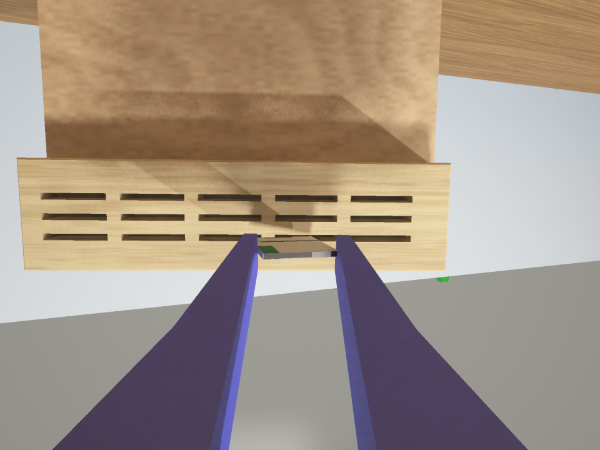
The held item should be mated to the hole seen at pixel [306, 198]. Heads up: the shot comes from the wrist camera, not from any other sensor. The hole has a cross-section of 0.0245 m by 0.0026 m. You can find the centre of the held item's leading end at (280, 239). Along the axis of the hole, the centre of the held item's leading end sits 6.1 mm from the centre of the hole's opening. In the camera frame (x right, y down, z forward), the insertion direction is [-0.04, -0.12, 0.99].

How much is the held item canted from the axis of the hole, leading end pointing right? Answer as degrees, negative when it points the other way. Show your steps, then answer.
Leading end at (280, 239)
30 mm back along its center line: (299, 253)
If it were straight, that would be at (280, 254)
The difference has a component of 19.2 px right
At about 3.2 px/mm, that's 19.2 / 3.2 = 6.0 mm
Its rear end leans asin(6.0 / 30) = 12° that way, so its leading end points left
=> -12
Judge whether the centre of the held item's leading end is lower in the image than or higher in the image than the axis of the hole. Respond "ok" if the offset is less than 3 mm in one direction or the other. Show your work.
Leading end at (280, 239), hole at (306, 198)
Gap along the axis ≈ 6.1 mm
Pushed straight in, it lands at (280, 237)
Its miss has a component of 38.6 px down in the image
Scale that way ≈ 2.53 px/mm
Offset = 38.6 / 2.53 = 15.3 mm
=> Lower
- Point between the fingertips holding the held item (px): (296, 250)
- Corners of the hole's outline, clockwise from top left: (274, 194), (337, 195), (337, 202), (274, 201)
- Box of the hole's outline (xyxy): [274, 194, 337, 202]
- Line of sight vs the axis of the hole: 5 deg
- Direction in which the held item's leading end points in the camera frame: [-0.24, -0.12, 0.96]
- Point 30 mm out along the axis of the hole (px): (311, 204)
